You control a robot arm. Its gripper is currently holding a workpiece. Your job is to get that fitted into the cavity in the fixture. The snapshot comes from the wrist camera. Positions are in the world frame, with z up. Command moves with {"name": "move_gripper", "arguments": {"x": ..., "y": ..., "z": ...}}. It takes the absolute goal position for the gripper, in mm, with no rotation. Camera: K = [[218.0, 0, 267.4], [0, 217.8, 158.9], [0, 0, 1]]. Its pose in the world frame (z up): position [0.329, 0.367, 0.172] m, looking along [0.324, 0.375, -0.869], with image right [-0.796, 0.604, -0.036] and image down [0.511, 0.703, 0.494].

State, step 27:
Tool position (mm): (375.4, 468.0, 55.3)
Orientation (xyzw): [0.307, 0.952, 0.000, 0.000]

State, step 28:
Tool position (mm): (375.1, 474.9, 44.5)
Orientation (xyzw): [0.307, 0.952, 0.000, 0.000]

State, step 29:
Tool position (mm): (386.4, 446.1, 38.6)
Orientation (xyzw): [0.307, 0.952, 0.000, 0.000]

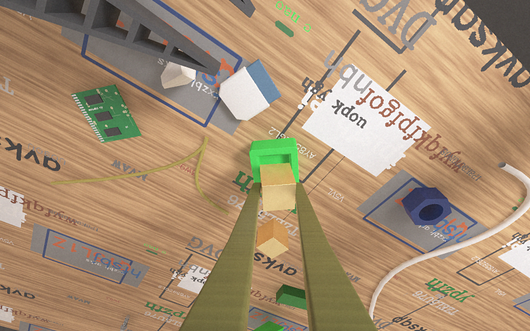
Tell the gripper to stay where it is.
{"name": "move_gripper", "arguments": {"x": 386.4, "y": 446.1, "z": 38.6}}

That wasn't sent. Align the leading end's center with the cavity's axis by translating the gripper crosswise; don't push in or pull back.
{"name": "move_gripper", "arguments": {"x": 386.5, "y": 446.3, "z": 38.6}}

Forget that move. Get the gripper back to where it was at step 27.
{"name": "move_gripper", "arguments": {"x": 375.4, "y": 468.0, "z": 55.3}}
